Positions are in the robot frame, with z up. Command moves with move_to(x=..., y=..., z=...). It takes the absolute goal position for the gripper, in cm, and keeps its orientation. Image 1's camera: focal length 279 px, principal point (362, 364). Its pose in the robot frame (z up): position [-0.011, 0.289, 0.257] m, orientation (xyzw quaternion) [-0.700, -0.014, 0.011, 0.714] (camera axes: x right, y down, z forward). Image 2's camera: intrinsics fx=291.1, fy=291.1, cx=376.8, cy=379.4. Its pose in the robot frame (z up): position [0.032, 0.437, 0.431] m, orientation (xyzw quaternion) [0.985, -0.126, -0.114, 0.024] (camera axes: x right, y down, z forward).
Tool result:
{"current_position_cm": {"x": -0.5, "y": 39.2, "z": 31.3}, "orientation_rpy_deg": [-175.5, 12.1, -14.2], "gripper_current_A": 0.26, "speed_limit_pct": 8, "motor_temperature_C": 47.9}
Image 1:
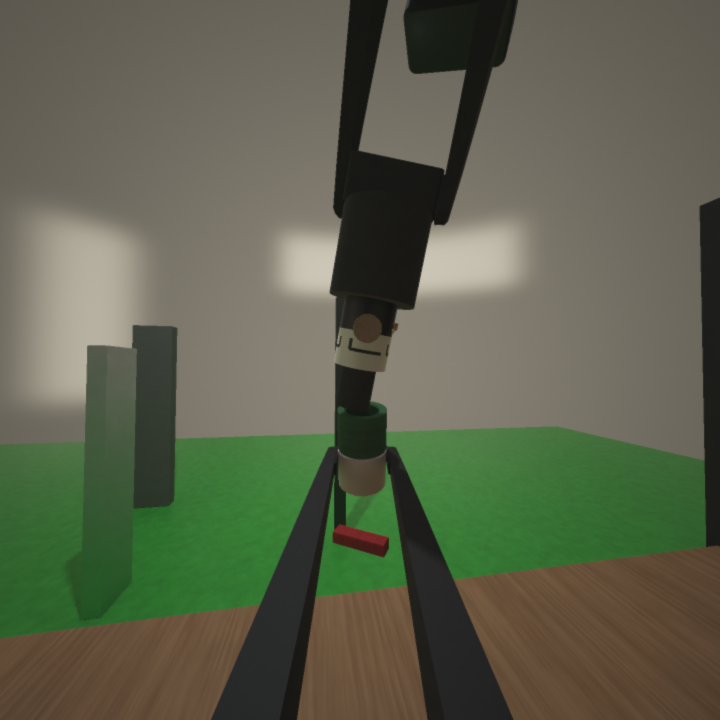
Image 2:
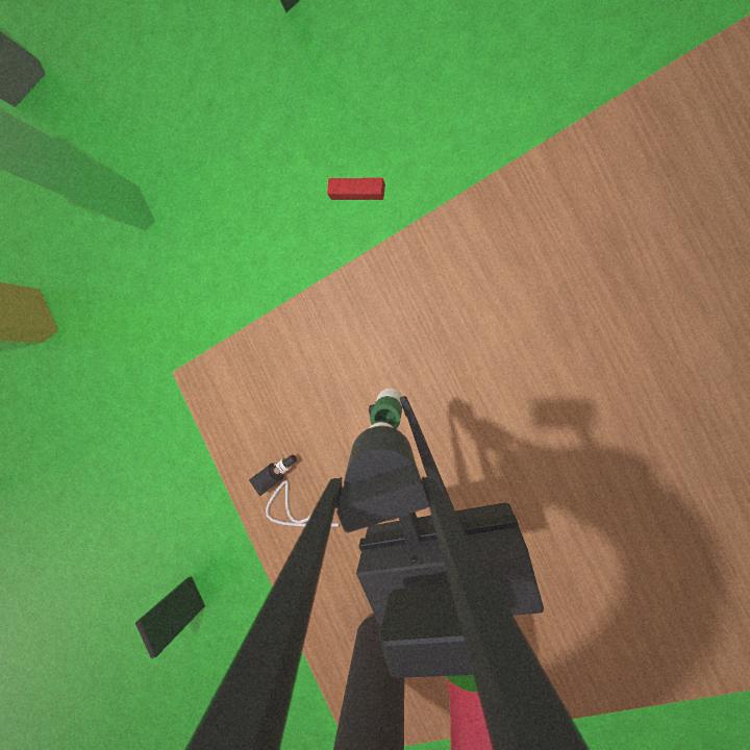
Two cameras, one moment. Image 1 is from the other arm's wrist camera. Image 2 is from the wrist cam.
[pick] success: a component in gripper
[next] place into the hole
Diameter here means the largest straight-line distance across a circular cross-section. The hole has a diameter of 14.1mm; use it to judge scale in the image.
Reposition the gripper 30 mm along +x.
move_to(x=2.5, y=39.2, z=31.3)

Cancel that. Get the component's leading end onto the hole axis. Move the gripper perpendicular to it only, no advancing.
move_to(x=-0.1, y=39.7, z=31.4)
